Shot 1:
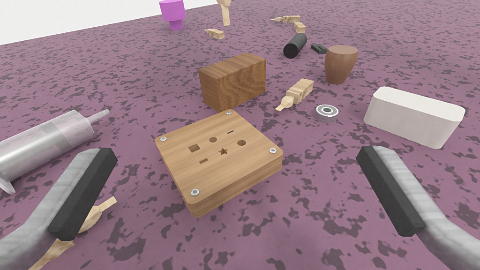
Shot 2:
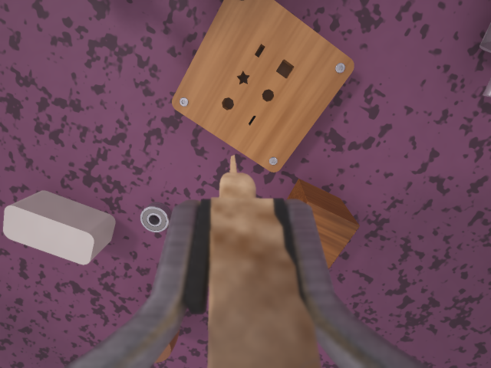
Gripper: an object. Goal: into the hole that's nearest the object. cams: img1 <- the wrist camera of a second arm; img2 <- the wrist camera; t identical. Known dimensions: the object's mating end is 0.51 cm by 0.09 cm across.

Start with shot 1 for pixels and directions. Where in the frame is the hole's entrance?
(230, 132)
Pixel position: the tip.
(227, 25)
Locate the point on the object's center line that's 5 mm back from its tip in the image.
(225, 13)
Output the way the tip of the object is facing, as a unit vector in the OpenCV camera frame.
[0.11, 0.90, 0.42]
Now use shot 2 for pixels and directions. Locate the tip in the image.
(232, 163)
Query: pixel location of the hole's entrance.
(252, 120)
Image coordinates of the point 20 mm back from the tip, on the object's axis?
(238, 212)
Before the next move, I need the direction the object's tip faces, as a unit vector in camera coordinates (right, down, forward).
[-0.10, -0.52, 0.85]
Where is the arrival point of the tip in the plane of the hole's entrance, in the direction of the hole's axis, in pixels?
(247, 128)
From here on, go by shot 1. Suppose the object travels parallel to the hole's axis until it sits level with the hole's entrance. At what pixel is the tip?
(235, 129)
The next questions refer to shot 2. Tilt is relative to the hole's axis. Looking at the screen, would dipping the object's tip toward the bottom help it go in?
Yes
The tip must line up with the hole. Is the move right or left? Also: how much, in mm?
2.3 mm right
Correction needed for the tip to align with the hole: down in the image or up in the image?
up
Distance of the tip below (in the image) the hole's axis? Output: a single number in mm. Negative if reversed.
3.7
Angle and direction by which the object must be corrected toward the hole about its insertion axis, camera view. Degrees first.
28° clockwise
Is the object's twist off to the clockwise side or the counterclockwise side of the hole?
counterclockwise
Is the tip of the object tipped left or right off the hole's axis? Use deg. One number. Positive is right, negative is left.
-9
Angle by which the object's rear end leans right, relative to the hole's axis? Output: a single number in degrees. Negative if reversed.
9
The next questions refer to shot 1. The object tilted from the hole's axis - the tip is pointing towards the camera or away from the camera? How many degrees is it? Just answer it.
15 degrees towards
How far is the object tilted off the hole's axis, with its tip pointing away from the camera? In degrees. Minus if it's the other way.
-15
